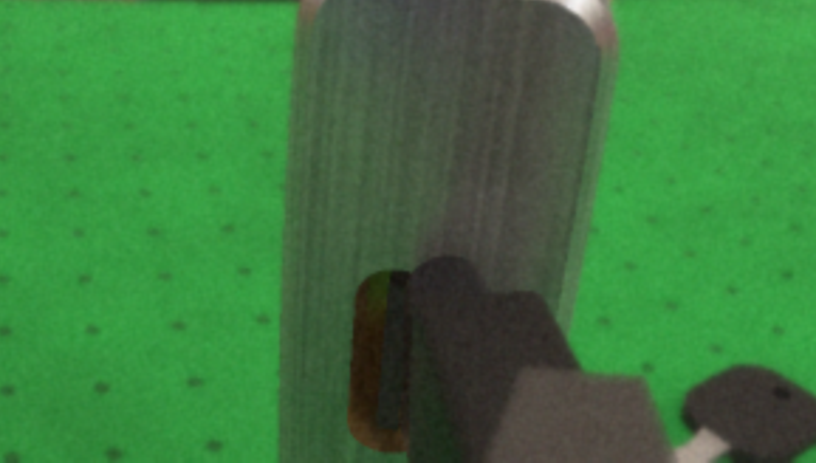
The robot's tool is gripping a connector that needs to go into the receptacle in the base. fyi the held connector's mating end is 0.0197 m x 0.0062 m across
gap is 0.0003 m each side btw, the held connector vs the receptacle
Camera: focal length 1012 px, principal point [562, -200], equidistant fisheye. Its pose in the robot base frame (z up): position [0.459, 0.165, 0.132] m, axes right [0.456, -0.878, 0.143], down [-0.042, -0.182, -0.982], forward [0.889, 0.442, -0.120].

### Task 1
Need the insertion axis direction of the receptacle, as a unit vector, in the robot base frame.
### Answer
[0.87, 0.49, 0.00]
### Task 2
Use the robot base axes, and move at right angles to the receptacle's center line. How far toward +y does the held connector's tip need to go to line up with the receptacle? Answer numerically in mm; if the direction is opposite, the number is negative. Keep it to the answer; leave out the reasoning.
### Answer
3.4
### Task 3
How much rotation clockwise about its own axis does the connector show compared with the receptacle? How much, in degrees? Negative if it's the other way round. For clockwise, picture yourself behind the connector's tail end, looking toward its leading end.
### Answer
-3
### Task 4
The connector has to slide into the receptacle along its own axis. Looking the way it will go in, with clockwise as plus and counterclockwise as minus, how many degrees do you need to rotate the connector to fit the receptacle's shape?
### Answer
+3°
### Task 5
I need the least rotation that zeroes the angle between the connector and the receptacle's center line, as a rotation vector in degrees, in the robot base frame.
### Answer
[3, -5, -14]
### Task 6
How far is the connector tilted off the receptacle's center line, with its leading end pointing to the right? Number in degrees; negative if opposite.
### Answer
-13
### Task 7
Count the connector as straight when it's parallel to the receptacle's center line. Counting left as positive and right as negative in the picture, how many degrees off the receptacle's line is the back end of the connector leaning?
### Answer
-13°
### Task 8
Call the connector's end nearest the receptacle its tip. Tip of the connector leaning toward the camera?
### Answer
No
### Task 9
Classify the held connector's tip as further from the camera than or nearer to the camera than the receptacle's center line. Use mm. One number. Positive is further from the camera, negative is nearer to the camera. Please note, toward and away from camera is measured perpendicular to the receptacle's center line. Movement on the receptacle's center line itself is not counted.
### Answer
-3.2
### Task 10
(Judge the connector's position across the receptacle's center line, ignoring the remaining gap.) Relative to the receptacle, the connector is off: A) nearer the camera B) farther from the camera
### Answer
A
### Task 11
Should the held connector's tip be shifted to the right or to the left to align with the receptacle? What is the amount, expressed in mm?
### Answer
left, 3.8 mm
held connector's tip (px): [441, 360]
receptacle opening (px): [392, 368]
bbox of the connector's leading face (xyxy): [400, 254, 485, 453]
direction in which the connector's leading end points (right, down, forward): [-0.28, -0.06, 0.96]
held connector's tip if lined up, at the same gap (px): [389, 382]
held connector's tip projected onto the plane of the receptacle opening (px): [443, 346]
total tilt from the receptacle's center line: 15°
